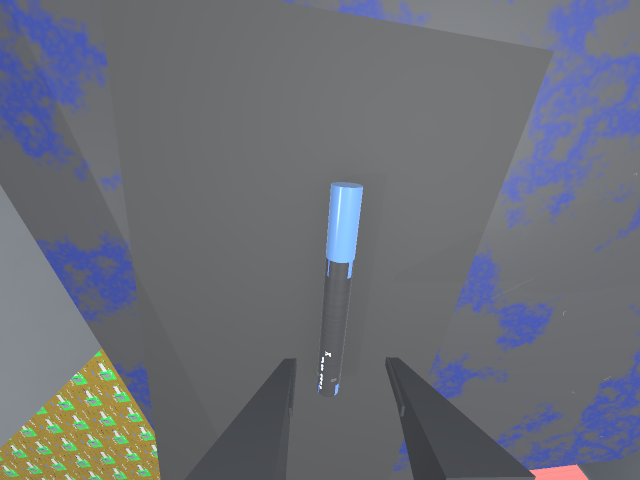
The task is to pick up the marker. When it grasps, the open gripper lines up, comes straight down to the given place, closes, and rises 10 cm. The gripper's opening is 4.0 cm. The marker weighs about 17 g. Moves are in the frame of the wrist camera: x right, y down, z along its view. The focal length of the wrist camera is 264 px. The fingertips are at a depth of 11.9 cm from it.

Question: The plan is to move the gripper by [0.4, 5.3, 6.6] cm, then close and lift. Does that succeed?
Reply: No

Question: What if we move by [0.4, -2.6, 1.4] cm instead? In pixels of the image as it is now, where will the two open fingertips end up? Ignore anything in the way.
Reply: [306, 296] and [385, 296]

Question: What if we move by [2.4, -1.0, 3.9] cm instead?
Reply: [342, 315] and [409, 315]

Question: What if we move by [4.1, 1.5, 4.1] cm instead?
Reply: [370, 355] and [436, 355]

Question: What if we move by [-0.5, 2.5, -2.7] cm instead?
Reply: [275, 467] and [389, 465]
